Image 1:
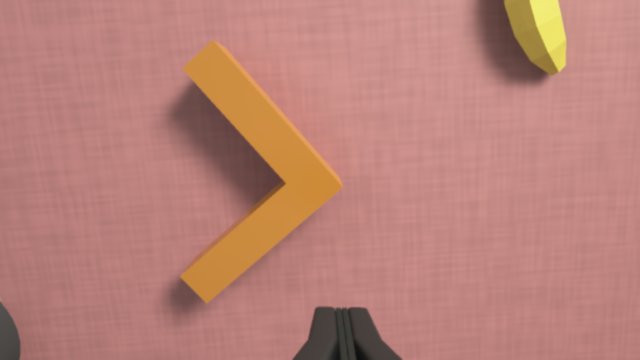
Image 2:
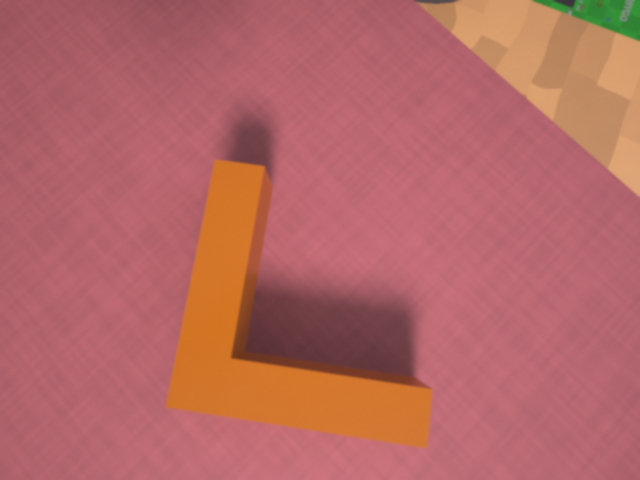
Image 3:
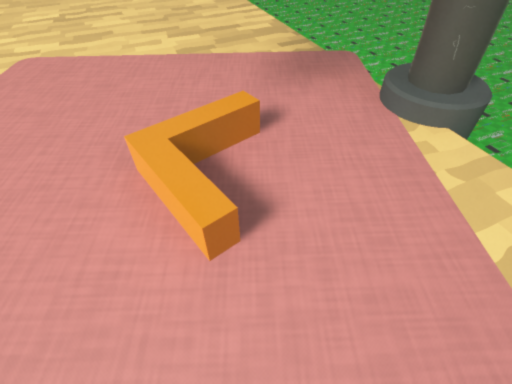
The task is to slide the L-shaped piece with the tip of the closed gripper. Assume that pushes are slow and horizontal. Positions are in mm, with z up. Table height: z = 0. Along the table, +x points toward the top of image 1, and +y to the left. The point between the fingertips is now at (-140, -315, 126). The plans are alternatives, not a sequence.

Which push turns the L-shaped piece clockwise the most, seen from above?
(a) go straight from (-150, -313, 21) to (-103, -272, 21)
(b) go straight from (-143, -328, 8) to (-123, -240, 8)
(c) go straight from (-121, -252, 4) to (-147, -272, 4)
(b)

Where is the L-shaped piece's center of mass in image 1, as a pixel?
(259, 177)

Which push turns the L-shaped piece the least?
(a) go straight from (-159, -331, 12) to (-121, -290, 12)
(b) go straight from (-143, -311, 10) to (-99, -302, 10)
(a)

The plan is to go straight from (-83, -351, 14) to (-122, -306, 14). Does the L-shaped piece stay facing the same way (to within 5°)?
No.

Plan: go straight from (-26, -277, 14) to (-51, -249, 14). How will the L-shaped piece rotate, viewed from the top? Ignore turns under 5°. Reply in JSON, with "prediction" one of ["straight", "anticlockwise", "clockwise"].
{"prediction": "anticlockwise"}

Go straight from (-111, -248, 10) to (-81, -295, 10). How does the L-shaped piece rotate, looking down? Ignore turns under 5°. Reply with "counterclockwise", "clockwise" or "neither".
clockwise

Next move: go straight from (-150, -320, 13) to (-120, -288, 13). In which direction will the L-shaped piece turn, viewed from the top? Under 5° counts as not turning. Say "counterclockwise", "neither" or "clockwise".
neither
